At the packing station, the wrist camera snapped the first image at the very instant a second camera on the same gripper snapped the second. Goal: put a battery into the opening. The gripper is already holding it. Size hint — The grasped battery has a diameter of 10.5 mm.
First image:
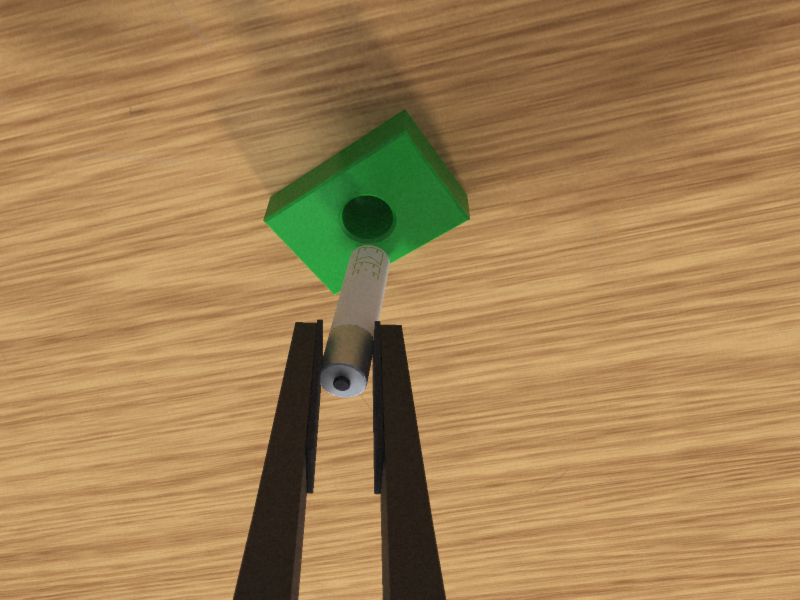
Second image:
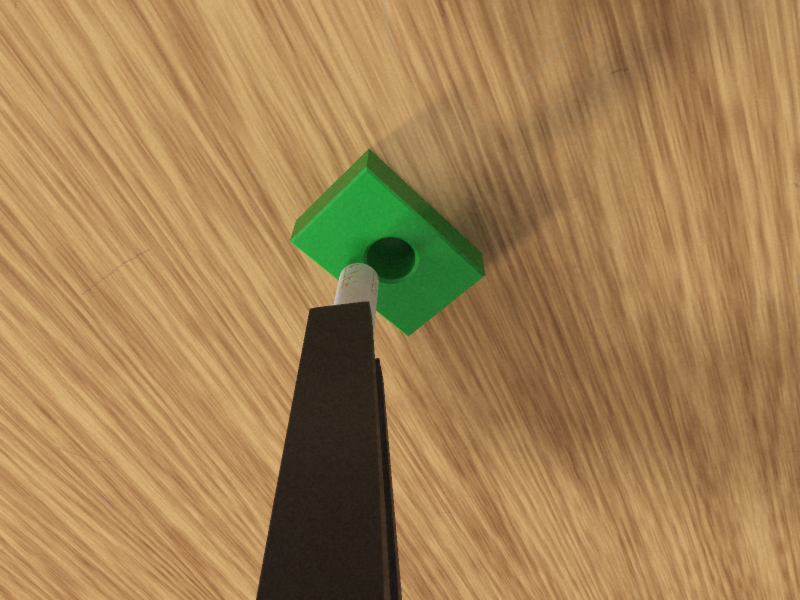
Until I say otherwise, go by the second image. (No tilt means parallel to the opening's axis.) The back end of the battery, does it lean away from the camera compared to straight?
No
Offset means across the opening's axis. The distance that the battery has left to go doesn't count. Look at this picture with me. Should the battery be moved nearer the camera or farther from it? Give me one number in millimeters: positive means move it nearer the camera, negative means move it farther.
+3.1 mm
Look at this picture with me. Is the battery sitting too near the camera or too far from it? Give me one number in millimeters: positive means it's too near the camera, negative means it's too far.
-3.1 mm
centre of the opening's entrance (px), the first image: (367, 219)
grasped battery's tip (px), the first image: (369, 261)
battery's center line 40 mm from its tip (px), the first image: (345, 368)
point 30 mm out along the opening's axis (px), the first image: (360, 291)
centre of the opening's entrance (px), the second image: (391, 260)
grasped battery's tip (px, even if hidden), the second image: (359, 280)
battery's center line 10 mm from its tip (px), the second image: (356, 298)
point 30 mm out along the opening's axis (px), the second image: (387, 325)
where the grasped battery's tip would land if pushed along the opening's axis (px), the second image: (360, 267)
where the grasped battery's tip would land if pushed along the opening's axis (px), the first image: (371, 246)
